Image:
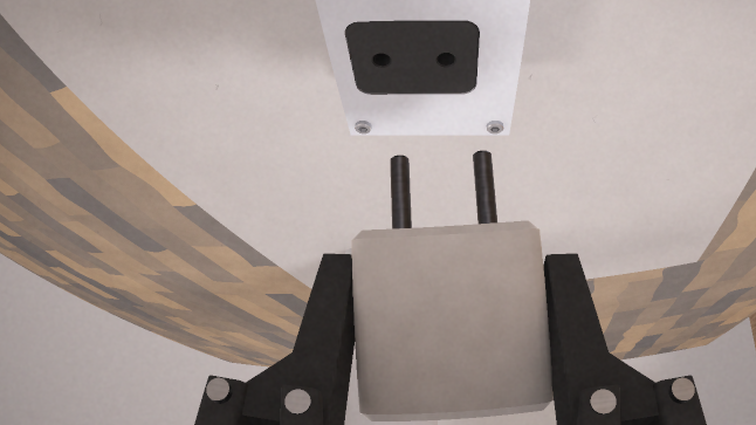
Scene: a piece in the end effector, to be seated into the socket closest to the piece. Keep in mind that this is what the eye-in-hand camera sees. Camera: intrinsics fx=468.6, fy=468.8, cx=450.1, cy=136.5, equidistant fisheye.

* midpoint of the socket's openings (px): (413, 60)
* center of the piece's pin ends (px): (440, 155)
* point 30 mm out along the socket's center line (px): (407, 143)
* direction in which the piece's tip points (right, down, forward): [-0.06, -0.94, 0.34]
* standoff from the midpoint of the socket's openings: 38.0 mm
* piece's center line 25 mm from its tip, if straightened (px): (439, 257)
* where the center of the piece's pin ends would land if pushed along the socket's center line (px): (442, 42)

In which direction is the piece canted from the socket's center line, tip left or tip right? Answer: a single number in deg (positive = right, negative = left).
-5

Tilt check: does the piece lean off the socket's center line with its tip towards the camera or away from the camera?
towards

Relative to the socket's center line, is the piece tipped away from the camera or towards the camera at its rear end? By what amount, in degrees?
16° away

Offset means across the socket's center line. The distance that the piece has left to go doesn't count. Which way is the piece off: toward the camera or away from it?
Toward the camera, 7.5 mm.

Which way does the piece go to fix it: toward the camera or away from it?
Away from the camera, 7.5 mm.

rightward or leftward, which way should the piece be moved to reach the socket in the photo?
leftward

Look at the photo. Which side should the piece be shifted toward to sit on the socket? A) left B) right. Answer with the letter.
A
